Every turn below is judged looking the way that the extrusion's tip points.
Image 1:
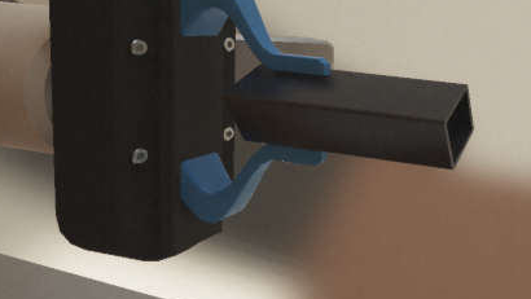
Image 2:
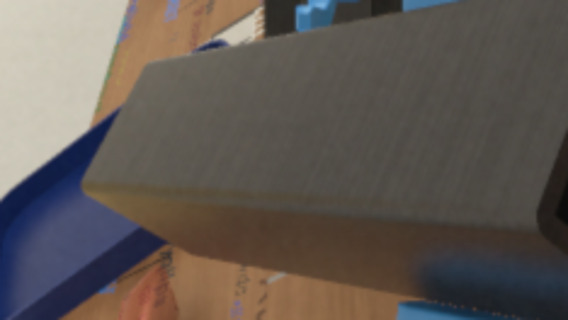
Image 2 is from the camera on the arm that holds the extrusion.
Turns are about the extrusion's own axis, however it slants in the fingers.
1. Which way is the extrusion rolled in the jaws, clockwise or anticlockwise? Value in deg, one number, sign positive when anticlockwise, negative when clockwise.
-29
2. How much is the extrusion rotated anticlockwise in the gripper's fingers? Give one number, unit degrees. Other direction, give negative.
-29
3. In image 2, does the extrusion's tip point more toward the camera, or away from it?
Away
